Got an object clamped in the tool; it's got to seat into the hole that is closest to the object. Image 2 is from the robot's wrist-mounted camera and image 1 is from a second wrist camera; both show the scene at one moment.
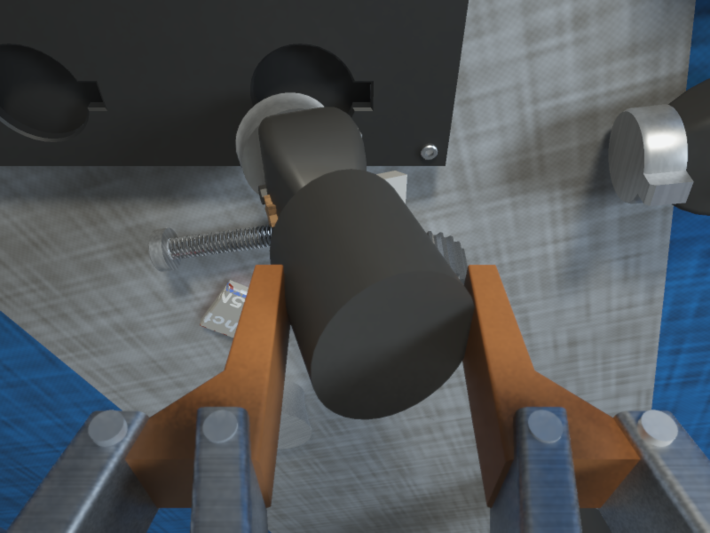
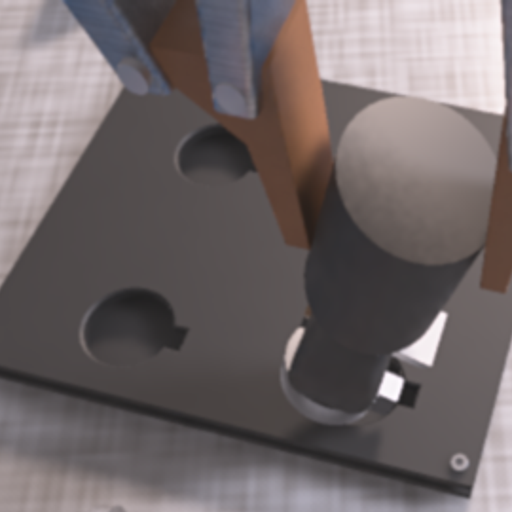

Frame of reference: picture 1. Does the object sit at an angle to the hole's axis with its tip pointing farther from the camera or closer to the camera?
Farther
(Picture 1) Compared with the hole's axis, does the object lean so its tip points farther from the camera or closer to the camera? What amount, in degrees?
Farther, 8°
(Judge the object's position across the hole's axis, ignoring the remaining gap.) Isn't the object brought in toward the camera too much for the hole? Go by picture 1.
No
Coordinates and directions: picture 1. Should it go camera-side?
Yes.
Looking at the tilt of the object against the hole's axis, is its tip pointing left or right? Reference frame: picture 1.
Left
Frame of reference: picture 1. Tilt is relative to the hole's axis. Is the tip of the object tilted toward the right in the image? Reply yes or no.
no
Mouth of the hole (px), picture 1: (303, 96)
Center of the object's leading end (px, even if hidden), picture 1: (285, 139)
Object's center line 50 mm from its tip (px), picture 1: (344, 253)
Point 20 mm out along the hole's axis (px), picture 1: (298, 136)
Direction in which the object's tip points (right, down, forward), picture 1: [-0.33, -0.63, 0.71]
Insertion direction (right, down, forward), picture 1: [0.00, -0.72, 0.70]
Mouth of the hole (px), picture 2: (356, 382)
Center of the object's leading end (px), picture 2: (329, 381)
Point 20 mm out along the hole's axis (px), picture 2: (349, 344)
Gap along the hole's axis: 10.1 mm
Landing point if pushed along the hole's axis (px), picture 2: (333, 398)
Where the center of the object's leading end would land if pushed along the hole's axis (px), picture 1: (288, 119)
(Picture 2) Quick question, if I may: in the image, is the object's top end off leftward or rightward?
It is off 19° rightward.
